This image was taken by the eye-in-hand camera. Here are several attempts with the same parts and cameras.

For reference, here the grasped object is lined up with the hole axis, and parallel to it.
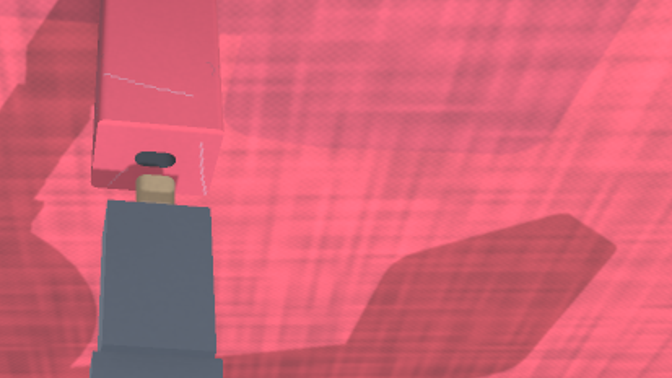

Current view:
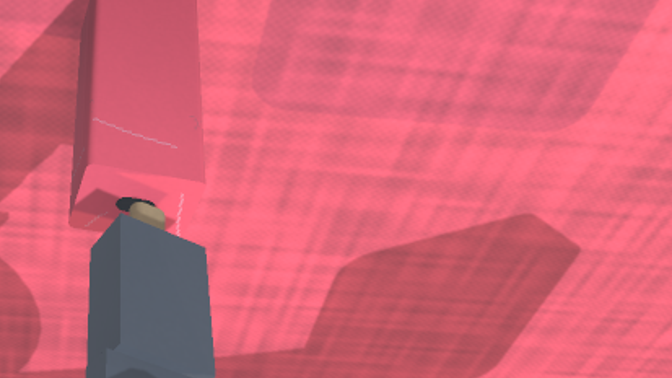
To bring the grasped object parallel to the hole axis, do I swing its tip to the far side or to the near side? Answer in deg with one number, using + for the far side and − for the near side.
-5.3
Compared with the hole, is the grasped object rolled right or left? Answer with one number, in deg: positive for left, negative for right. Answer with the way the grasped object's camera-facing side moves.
-17.1
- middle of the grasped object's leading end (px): [147, 211]

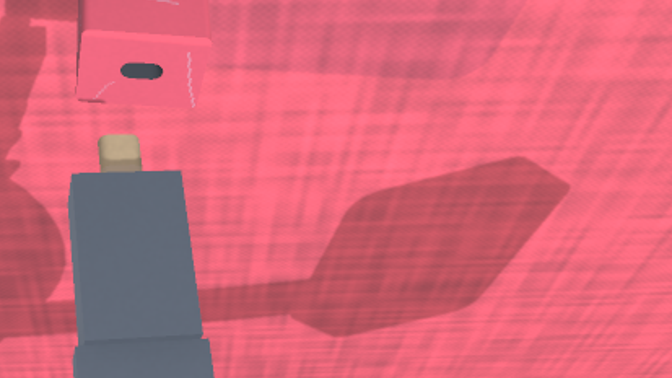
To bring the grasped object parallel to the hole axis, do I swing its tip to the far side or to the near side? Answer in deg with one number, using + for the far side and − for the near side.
6.9
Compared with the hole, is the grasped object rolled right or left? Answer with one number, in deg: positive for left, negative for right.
0.0
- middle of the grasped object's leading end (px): [118, 139]

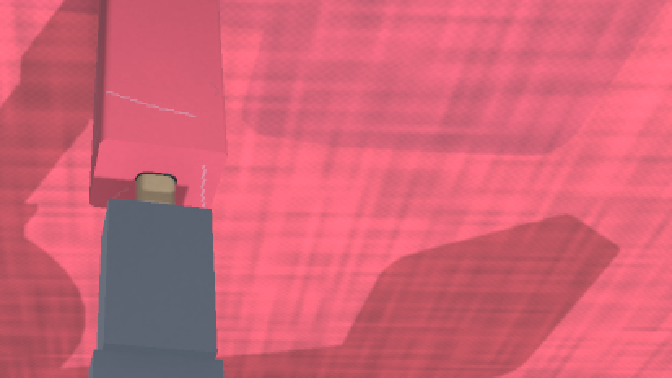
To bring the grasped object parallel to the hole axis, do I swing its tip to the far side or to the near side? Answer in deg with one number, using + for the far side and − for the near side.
0.1
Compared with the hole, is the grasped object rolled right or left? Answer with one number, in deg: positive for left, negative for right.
0.0
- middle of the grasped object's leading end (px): [155, 181]

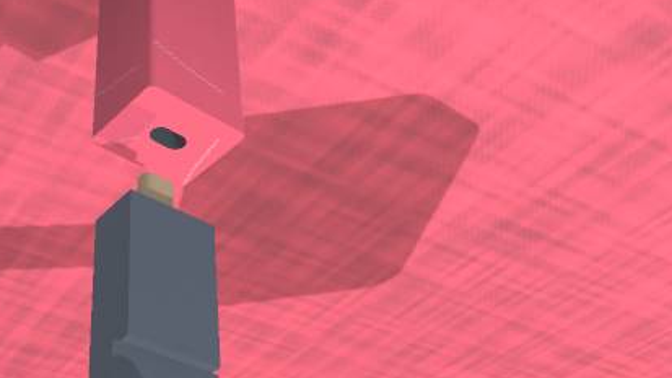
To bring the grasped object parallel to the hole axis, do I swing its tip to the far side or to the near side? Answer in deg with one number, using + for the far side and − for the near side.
0.0
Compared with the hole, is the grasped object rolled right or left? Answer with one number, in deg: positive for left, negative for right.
1.9
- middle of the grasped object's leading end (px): [155, 181]

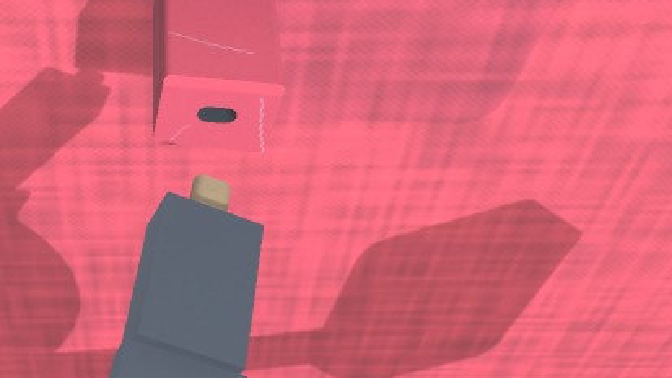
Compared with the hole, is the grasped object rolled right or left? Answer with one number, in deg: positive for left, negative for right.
-11.9
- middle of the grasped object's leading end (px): [211, 183]

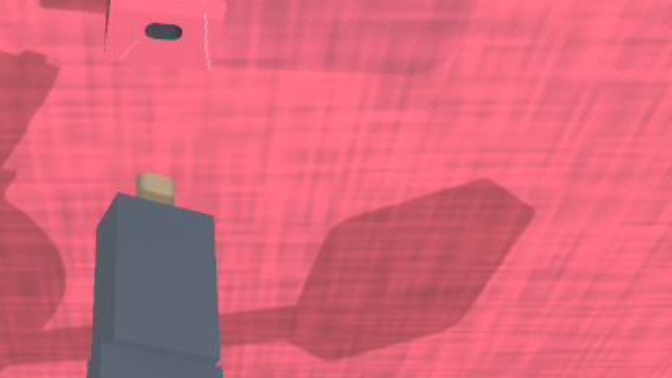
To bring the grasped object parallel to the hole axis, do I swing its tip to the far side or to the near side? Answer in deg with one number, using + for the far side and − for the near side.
0.1
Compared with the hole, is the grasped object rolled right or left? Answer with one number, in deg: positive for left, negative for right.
-14.7
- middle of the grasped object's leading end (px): [154, 180]

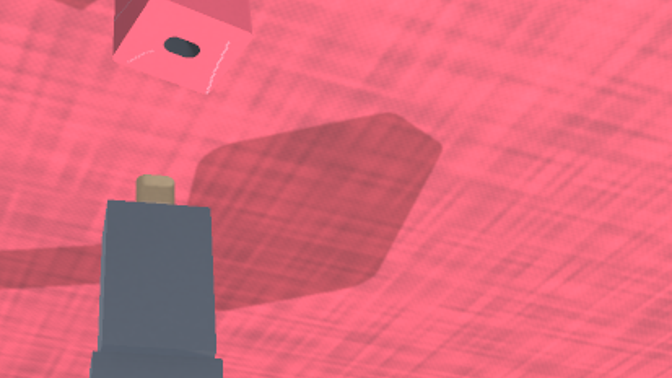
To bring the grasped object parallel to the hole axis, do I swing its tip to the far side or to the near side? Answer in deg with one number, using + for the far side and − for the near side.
0.0
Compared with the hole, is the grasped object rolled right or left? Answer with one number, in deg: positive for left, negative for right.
19.8
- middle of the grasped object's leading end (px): [155, 181]
